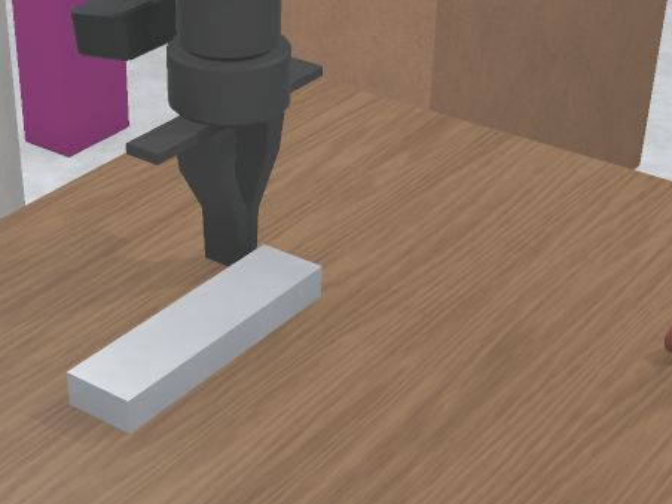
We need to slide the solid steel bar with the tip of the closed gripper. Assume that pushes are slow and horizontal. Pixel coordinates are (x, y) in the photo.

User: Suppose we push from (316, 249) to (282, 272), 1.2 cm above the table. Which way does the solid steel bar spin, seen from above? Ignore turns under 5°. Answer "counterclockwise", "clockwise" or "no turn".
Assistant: no turn

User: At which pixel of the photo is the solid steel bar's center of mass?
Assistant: (202, 331)

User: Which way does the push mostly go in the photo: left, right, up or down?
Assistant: left
